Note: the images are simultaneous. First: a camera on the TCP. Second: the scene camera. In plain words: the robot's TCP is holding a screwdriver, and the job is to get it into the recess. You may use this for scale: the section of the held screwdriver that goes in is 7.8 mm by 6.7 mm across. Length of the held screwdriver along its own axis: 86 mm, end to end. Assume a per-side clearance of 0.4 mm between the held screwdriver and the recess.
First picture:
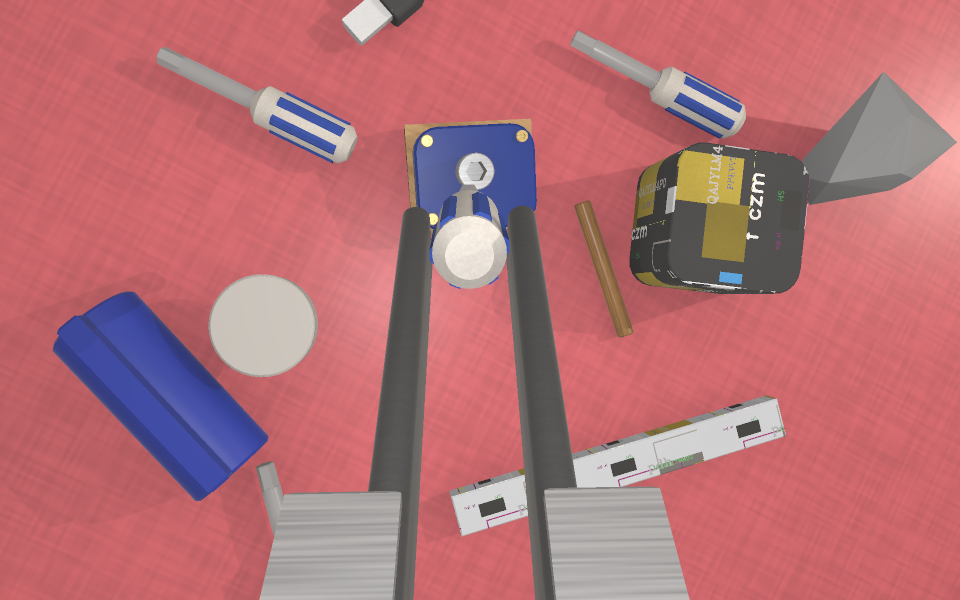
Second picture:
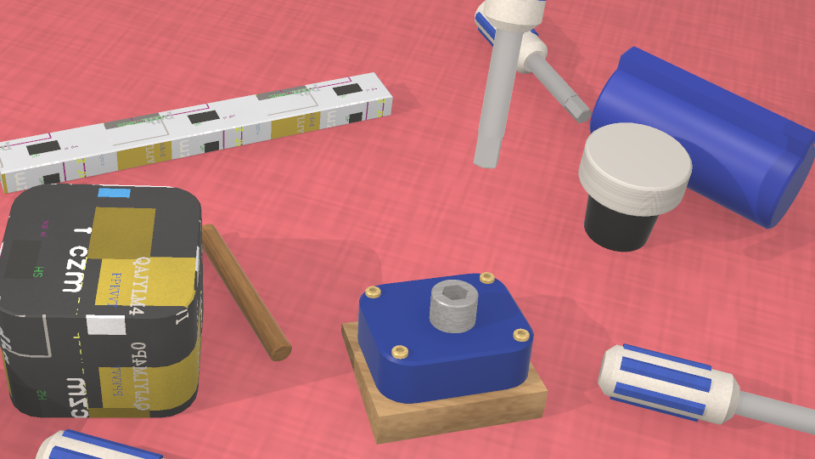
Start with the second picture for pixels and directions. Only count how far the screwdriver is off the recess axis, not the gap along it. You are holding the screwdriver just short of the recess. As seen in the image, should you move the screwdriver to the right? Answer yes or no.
No

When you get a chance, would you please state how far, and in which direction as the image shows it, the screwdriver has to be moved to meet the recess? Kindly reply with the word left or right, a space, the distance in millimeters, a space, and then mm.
left 5.2 mm

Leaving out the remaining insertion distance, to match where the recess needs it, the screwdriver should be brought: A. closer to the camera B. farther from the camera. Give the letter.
A

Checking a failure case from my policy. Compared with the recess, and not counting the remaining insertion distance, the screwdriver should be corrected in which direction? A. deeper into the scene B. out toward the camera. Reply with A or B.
B

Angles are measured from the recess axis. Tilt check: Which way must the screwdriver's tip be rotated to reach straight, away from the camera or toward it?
The tip must be rotated 9° away from the camera.

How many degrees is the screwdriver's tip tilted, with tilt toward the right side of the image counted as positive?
-4°

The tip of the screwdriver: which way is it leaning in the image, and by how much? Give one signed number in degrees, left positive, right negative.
4°

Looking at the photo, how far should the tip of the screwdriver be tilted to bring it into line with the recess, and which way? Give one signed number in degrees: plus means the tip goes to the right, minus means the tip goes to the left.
4°
